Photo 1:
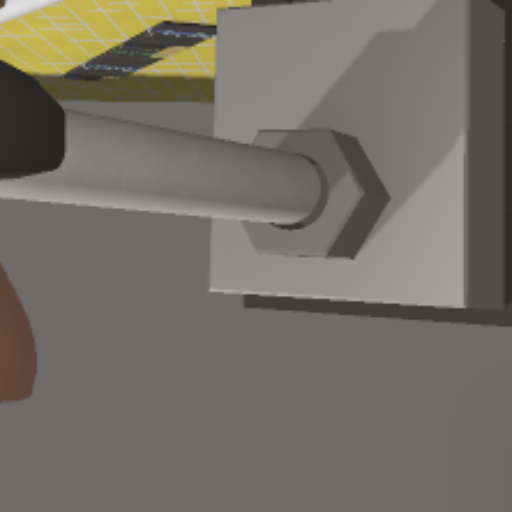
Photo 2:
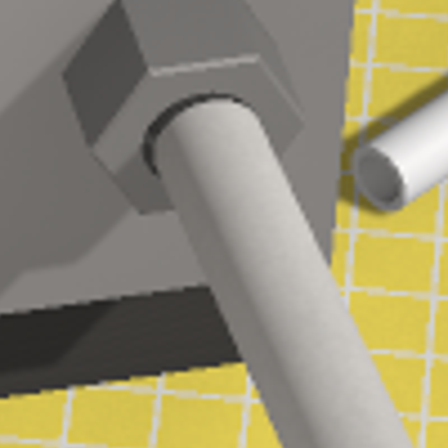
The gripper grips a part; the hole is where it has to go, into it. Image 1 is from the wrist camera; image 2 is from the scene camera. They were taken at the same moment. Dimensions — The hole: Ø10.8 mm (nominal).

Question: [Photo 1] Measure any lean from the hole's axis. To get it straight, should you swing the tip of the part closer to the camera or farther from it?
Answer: farther

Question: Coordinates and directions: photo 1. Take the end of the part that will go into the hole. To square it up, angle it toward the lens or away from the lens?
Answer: Away from the lens

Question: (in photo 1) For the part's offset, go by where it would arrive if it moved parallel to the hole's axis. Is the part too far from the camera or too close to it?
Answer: Too far from the camera, by 0.7 mm.

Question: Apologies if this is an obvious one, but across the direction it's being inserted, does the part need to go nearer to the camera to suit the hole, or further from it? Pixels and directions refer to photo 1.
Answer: nearer
